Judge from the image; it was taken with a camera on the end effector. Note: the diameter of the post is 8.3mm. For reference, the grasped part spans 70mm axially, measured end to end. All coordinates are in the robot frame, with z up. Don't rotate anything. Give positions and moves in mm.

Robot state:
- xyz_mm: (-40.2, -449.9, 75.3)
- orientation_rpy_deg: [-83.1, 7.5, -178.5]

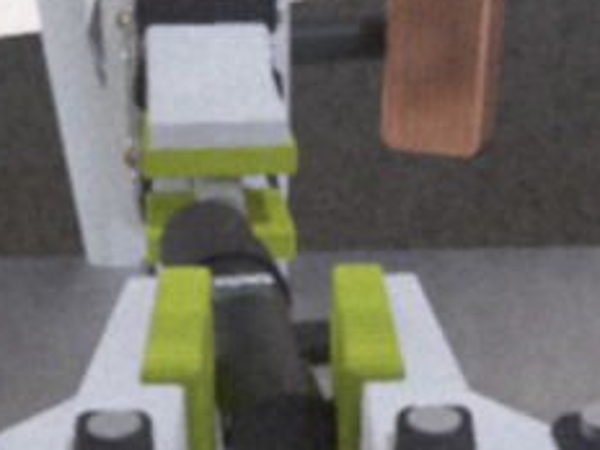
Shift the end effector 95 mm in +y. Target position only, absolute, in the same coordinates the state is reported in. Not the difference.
(-40.2, -354.9, 75.3)

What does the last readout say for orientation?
[-83.1, 7.5, -178.5]
